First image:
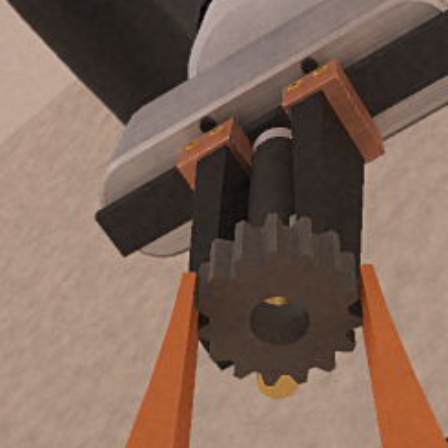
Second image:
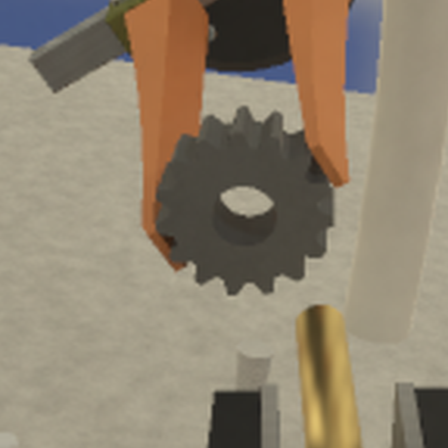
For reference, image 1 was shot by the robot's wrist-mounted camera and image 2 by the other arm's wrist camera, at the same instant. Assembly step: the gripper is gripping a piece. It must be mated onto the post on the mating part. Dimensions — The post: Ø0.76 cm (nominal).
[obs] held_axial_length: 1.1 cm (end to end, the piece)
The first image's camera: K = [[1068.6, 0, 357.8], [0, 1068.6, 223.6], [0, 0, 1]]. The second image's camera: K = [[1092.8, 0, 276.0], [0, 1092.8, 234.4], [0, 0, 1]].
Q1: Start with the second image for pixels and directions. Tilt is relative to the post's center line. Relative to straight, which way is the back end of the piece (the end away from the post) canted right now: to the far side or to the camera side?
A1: Far side
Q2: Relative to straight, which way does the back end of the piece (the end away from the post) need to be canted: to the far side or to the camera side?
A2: Camera side
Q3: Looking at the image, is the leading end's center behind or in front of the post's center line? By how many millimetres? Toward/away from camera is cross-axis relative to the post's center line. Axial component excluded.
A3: in front, 18 mm
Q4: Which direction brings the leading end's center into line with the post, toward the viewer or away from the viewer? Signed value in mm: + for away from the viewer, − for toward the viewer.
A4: 18
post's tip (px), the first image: (278, 380)
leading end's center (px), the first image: (279, 281)
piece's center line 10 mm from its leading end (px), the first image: (279, 317)
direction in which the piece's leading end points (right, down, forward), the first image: [-0.07, -0.53, 0.85]
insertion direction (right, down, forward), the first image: [-0.07, -0.38, 0.92]
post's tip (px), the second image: (319, 324)
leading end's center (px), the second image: (244, 217)
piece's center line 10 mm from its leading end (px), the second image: (248, 190)
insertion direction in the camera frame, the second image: [0.04, 0.55, -0.83]
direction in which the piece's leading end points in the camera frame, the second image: [-0.04, 0.43, -0.90]
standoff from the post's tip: 3 mm
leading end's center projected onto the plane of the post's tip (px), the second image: (244, 229)
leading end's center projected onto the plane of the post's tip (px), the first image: (279, 272)
